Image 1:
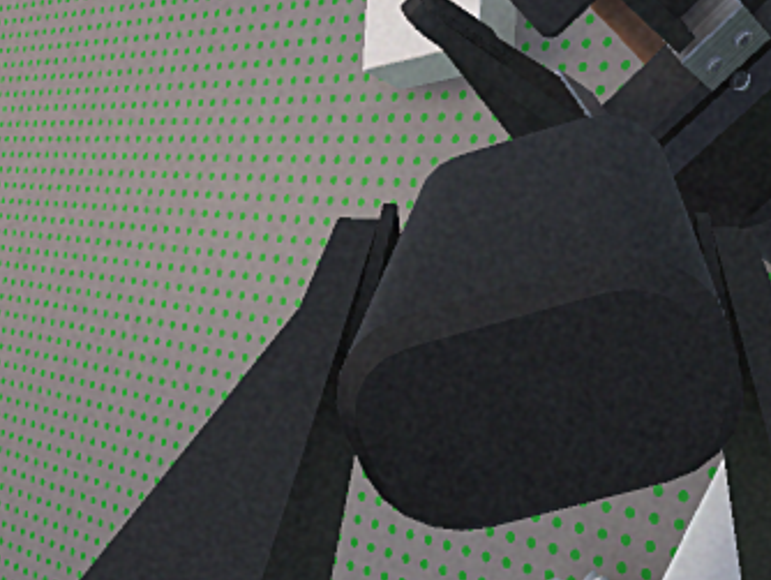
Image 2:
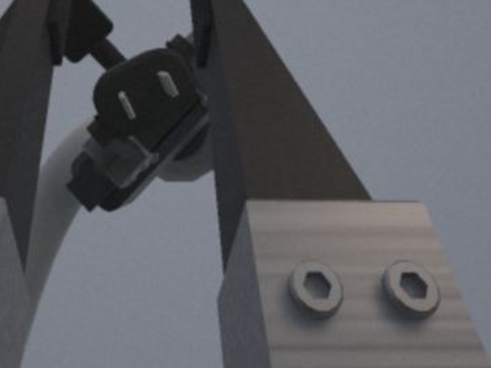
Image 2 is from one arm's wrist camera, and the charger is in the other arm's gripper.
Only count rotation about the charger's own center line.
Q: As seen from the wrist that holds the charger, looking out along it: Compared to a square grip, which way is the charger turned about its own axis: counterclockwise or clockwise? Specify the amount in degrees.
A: 19 degrees counterclockwise
